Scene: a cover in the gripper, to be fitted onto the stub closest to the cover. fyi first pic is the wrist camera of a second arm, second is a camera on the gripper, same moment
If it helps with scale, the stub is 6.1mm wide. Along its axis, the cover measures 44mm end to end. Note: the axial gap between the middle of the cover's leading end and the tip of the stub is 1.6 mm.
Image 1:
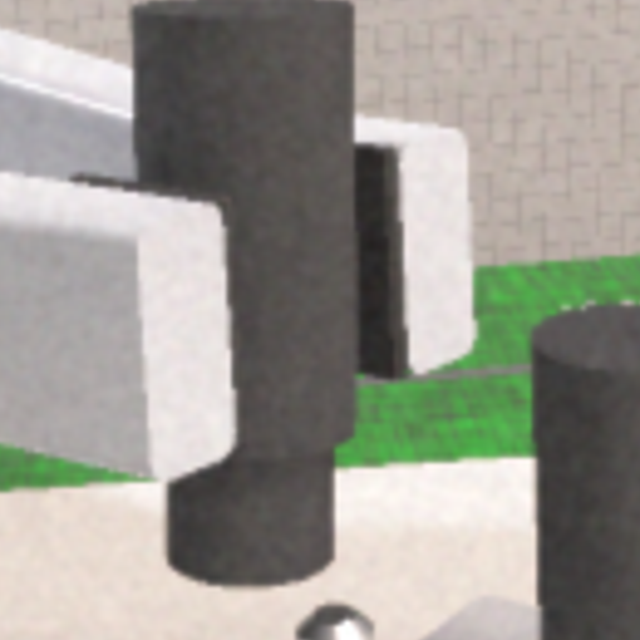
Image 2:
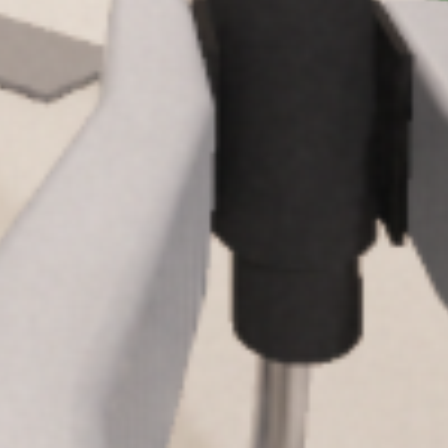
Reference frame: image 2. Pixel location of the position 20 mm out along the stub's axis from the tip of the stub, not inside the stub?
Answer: (304, 116)

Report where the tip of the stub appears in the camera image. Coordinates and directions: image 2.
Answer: (289, 299)

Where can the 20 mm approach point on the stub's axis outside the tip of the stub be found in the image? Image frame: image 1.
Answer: (321, 370)

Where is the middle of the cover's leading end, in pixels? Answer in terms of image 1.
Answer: (250, 559)

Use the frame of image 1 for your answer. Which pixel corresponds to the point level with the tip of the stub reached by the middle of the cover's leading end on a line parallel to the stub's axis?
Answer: (251, 577)

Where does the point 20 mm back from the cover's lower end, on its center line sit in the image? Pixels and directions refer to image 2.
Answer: (292, 136)

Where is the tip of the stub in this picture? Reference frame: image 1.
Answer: (334, 614)

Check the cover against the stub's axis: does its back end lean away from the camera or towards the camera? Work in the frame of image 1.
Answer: away

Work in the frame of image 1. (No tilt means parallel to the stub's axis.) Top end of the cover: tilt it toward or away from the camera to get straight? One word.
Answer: toward

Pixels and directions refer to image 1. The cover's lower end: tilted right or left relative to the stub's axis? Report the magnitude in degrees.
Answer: 3 degrees left

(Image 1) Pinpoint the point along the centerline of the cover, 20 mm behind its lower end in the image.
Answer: (247, 314)

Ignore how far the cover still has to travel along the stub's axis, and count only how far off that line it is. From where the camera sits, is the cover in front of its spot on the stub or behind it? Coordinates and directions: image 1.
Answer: behind

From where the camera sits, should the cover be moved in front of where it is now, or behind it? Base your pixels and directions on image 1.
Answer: in front

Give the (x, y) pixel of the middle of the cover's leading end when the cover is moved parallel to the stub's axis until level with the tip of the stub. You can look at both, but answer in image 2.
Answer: (295, 344)

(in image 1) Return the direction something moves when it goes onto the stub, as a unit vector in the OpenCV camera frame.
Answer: [0.06, 0.97, 0.23]

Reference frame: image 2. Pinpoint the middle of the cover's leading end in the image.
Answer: (297, 328)
